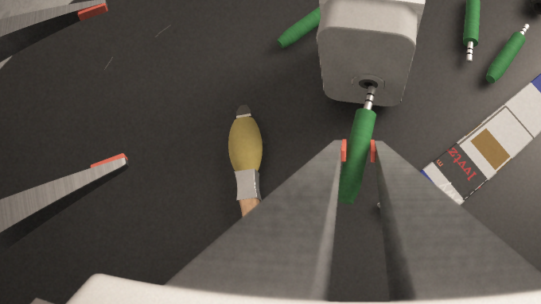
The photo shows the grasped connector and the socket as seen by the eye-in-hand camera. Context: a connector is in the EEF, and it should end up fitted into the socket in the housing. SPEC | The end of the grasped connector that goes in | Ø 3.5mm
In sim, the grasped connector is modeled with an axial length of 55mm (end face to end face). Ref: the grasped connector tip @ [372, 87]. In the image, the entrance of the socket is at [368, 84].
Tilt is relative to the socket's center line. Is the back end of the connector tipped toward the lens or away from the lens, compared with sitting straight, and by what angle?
Toward the lens, 2°
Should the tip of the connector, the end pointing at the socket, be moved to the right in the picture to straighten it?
No
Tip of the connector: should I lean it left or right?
Left.
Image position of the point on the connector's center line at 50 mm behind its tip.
[348, 190]
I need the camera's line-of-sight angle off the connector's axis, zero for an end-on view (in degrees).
59°
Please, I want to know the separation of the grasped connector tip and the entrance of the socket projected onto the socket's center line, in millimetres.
1 mm
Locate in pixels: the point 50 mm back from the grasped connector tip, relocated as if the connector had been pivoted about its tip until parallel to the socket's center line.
[359, 193]
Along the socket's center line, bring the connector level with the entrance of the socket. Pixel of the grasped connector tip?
[372, 84]
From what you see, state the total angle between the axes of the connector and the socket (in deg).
6°
